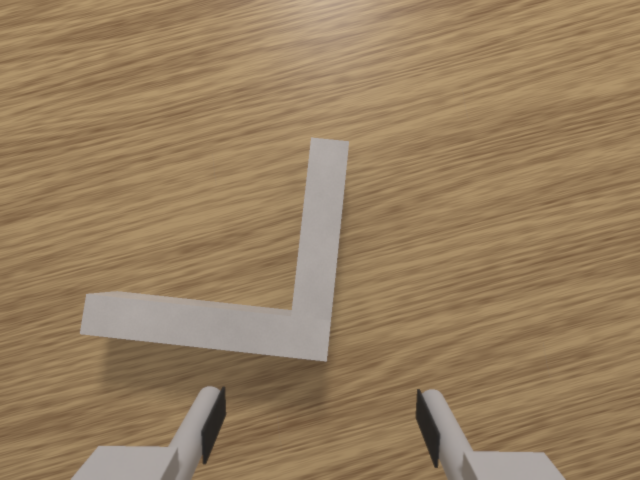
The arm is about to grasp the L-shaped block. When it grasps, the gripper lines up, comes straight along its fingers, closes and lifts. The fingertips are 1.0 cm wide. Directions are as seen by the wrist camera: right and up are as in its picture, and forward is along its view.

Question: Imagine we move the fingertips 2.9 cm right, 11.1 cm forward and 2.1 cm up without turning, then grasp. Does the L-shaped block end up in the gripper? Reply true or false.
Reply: false

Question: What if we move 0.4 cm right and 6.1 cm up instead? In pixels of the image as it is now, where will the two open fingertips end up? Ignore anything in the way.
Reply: [239, 204] and [429, 206]

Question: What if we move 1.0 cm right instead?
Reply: [258, 400] and [448, 403]

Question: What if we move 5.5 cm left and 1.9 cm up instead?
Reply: [48, 338] and [237, 341]

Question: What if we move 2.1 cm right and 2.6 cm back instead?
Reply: [286, 448] and [533, 451]
